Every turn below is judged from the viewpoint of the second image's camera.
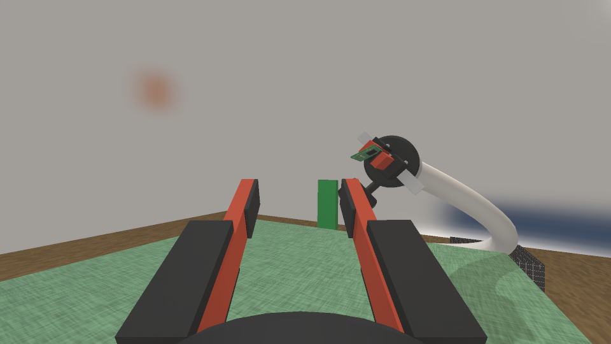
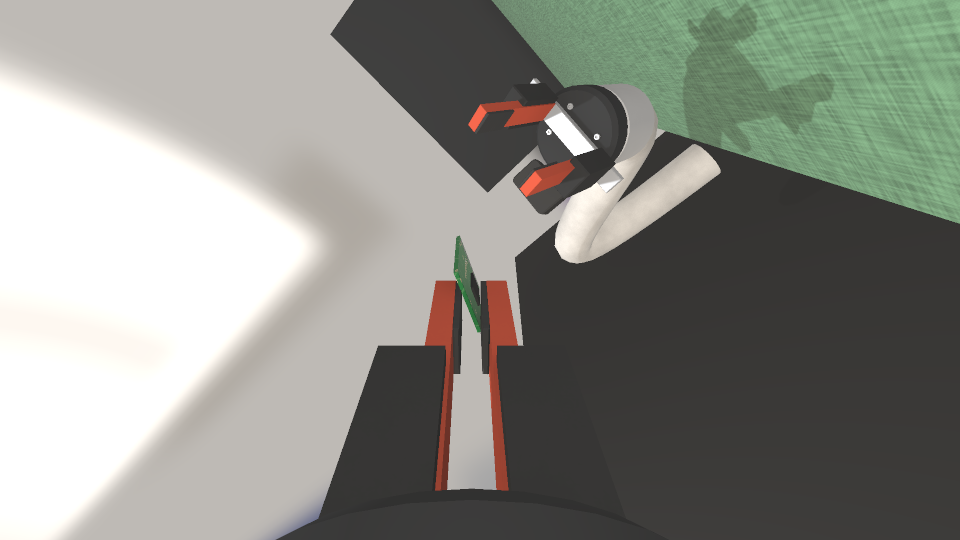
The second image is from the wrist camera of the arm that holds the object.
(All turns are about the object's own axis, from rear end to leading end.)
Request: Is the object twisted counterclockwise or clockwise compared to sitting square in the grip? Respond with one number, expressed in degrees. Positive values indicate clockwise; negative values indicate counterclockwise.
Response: -19
